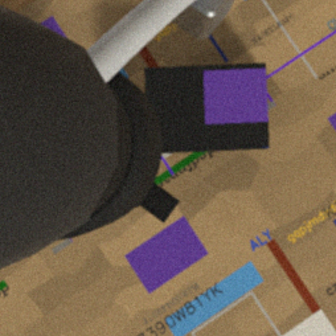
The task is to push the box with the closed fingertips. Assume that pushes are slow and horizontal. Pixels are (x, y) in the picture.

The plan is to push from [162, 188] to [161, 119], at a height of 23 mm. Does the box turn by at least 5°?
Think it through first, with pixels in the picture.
In the picture, it goes mostly up.
The center of mass is at [208, 110].
The push's line passes left of the center of mass.
Pushing up, left of the center of mass, turns it clockwise.
Answer: Yes.
